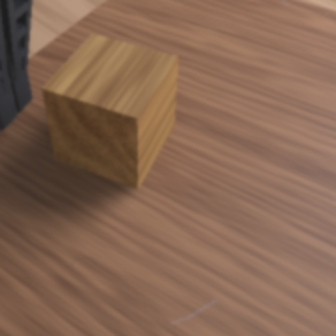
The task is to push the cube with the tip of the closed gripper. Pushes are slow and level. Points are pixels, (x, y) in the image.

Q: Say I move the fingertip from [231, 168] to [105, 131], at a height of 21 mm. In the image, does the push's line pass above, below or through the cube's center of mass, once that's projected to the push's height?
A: Below it

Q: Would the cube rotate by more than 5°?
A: Yes
